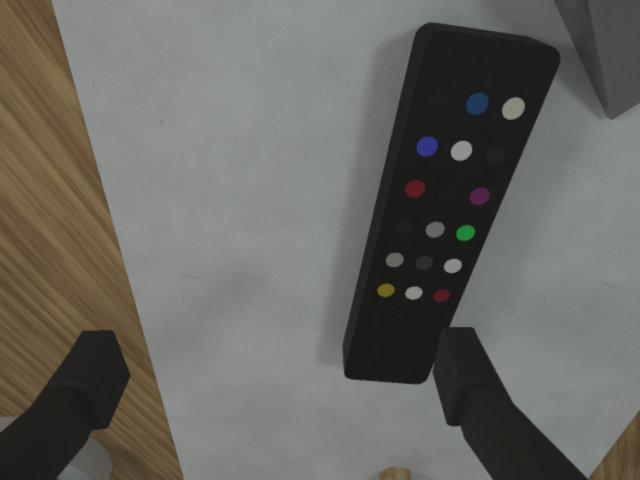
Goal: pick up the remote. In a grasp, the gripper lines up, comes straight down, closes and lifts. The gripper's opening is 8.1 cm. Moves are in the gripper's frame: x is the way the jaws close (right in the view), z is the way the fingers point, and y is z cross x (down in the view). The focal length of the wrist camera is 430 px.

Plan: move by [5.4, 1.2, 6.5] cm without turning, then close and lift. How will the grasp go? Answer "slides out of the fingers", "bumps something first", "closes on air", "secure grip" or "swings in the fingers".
secure grip

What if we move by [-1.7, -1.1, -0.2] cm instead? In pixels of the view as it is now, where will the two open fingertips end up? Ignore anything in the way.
[38, 330] and [375, 327]

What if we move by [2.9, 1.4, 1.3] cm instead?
[248, 350] and [515, 348]
